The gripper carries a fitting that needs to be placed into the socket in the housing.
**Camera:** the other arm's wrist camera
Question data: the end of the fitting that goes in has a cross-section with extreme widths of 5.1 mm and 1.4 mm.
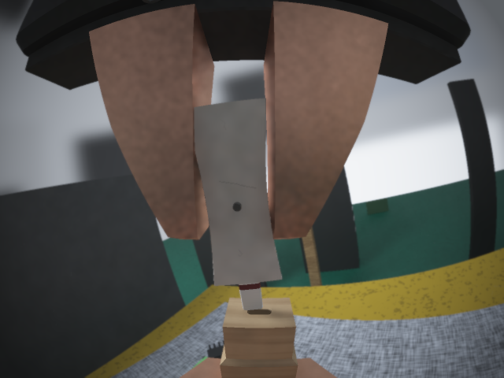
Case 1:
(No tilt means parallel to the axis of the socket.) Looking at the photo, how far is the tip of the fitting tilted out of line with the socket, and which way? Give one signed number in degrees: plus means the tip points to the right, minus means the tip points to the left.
6°

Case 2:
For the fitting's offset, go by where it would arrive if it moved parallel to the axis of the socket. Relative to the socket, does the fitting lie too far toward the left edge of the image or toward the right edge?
It lies too far toward the left edge.

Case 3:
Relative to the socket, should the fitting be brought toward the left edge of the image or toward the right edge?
It should be brought toward the right edge.

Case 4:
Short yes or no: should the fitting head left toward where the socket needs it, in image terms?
No

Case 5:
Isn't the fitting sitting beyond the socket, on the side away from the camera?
Yes

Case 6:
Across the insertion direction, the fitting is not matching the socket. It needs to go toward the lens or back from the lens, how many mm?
Toward the lens, 1.1 mm.

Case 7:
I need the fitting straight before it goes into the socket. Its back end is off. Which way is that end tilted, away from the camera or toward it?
Toward the camera.
